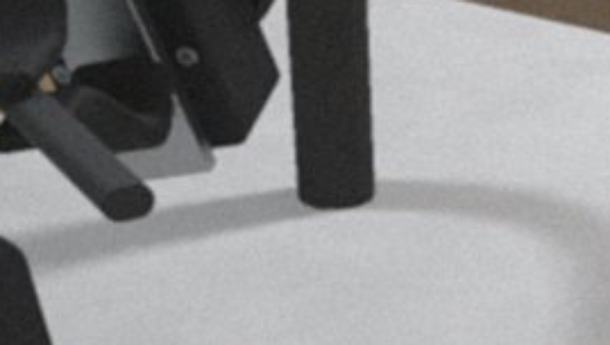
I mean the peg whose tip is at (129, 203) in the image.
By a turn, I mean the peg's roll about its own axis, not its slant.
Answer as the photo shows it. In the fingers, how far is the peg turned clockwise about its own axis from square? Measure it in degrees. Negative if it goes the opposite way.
18
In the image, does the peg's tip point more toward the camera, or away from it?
toward
